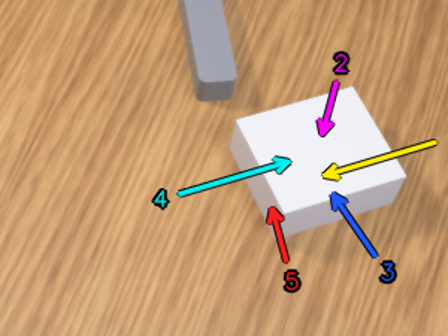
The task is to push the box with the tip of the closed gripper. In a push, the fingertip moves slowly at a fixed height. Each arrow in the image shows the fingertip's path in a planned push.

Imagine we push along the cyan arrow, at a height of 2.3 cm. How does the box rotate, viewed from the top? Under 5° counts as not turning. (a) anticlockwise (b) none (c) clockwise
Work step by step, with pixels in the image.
The push goes from (180, 193) to (288, 161).
In the image, it goes mostly right.
The center of mass is at (314, 161). Projected to the push's height, it's at (317, 153).
The push's line passes through the center of mass.
Pushing right, through the center of mass, slides it with almost no turn.
Answer: b
